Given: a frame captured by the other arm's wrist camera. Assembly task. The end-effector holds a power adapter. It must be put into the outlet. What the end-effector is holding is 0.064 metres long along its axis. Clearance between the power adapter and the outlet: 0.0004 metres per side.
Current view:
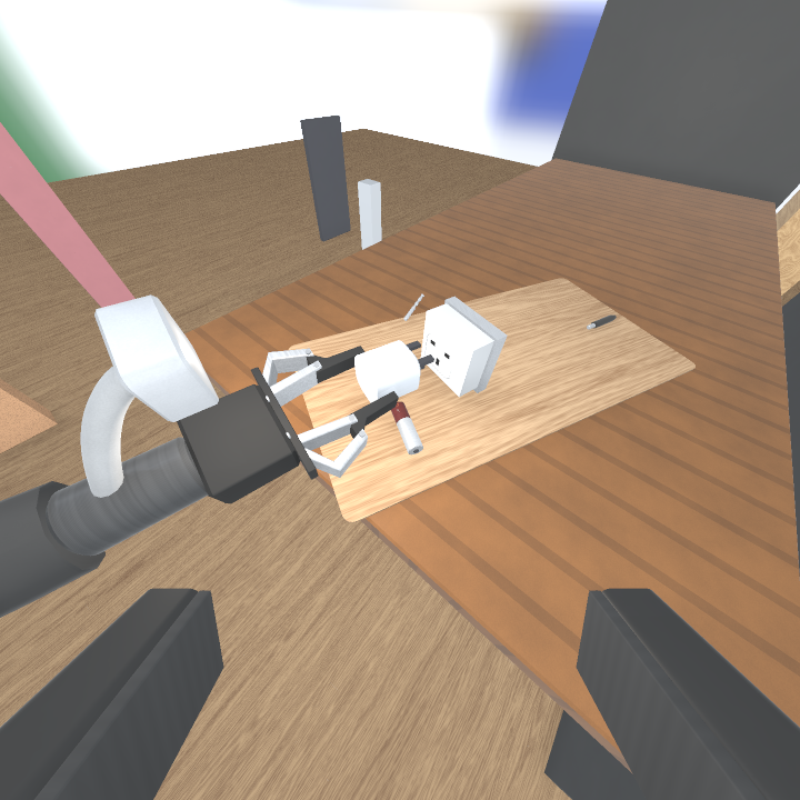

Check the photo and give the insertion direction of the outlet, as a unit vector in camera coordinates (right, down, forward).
[0.83, -0.42, 0.37]
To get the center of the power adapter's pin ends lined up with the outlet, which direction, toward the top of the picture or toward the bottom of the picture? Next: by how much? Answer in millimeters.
3.9 mm down
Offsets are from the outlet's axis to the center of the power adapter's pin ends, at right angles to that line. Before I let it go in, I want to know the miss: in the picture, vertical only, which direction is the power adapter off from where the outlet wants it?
Up
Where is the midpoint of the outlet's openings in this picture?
x=438, y=356
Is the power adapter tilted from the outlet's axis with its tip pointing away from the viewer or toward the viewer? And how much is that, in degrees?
2° toward
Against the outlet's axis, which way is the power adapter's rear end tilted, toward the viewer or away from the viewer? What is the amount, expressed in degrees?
2° away
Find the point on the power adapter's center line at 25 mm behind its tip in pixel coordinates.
x=402, y=367
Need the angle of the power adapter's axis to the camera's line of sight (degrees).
63
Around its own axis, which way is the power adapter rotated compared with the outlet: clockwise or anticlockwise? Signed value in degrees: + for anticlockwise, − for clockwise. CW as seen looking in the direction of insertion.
0
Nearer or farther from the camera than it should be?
nearer
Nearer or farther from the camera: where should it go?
farther
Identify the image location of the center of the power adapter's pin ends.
x=424, y=358
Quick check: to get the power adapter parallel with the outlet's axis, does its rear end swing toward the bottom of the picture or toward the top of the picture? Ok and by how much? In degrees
2° down
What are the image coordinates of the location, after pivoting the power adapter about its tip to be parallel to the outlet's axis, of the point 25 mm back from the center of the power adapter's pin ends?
x=403, y=368
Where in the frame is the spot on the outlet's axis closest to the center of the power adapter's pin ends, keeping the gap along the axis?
x=424, y=363
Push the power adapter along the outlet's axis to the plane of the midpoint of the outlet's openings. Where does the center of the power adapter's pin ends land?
x=439, y=351
